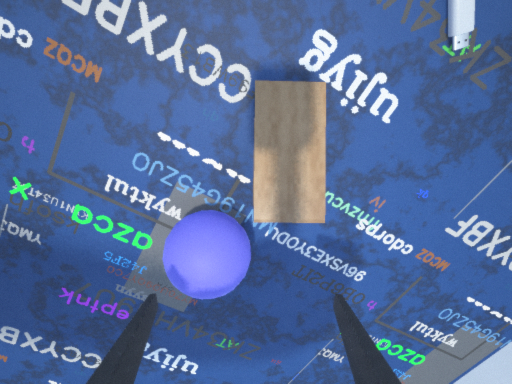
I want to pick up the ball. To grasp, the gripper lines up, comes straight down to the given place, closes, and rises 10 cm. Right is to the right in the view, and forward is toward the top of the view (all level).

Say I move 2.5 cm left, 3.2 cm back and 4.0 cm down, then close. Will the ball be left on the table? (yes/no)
yes
